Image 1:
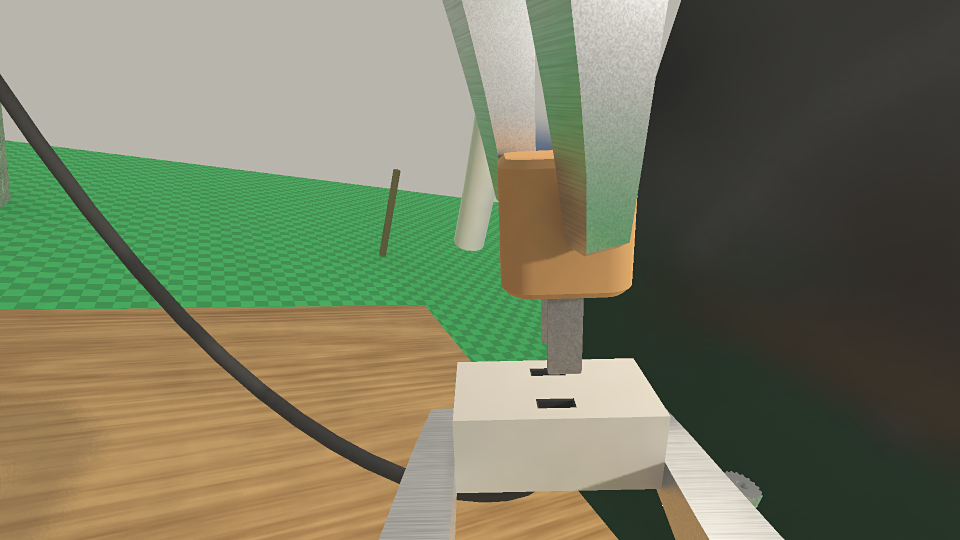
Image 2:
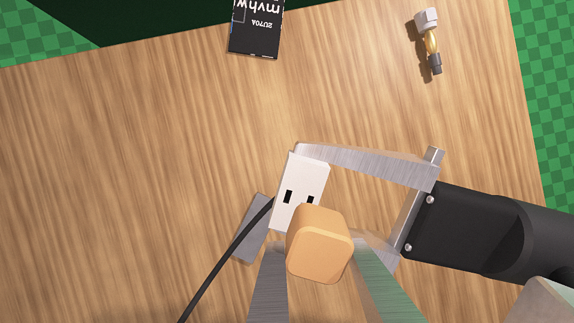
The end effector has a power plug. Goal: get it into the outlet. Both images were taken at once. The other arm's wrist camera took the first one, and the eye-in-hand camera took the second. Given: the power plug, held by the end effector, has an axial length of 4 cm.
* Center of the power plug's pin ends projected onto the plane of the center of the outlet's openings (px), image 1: (558, 404)
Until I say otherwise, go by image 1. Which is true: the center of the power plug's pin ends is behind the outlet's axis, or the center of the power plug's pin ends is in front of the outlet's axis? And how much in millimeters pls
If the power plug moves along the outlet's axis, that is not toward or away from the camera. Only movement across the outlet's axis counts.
In front, 6.7 mm
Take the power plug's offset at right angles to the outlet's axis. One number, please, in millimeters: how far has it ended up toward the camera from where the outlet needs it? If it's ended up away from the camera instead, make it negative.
+6.7 mm
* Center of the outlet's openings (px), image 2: (298, 199)
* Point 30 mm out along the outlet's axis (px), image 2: (301, 225)
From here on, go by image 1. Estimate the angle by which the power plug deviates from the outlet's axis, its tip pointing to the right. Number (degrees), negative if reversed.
+1
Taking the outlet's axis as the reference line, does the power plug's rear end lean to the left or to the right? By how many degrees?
Left, 1°
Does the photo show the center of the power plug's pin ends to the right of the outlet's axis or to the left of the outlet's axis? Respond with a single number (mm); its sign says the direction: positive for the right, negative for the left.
+1.5
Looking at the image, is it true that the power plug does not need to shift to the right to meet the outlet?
Yes
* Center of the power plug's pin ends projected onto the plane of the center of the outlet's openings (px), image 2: (310, 202)
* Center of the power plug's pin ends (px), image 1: (559, 356)
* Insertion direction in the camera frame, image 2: [0.00, -0.27, 0.96]
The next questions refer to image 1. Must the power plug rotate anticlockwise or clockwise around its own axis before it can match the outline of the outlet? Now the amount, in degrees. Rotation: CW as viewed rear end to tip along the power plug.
Anticlockwise, 2°
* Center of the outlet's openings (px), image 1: (551, 386)
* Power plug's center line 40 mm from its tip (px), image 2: (319, 258)
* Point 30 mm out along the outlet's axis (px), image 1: (555, 259)
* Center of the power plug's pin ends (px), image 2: (312, 210)
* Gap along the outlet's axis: 11.3 mm
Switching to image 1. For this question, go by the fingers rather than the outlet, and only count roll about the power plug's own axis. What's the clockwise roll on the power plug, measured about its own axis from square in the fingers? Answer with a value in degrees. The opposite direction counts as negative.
+19
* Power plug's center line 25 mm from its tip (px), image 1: (561, 237)
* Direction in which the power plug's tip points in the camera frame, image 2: [0.02, -0.28, 0.96]
